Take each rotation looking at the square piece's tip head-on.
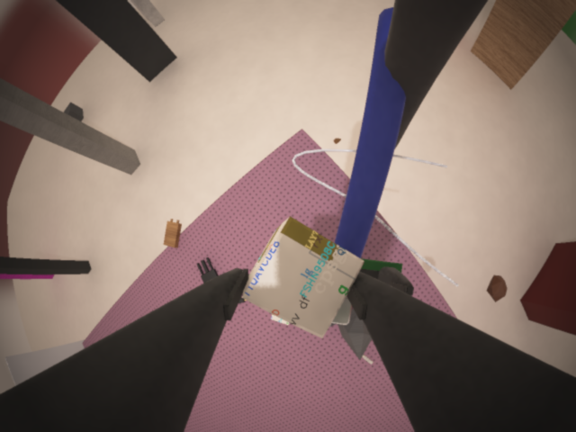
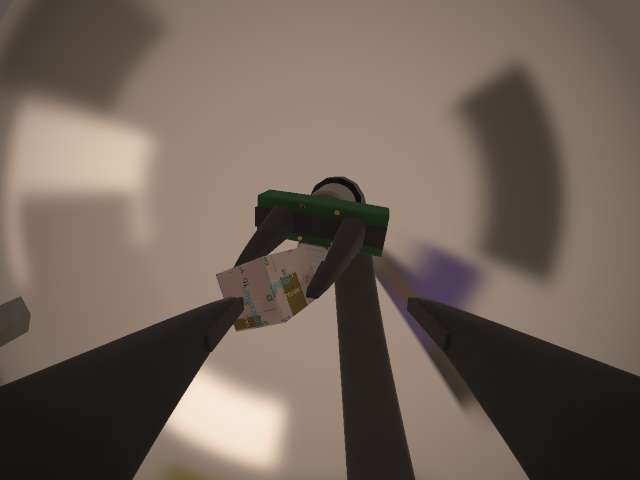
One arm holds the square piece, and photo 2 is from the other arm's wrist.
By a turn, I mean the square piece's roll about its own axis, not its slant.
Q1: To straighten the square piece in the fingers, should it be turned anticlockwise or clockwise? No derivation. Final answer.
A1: Clockwise
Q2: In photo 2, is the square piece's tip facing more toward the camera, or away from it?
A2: Toward
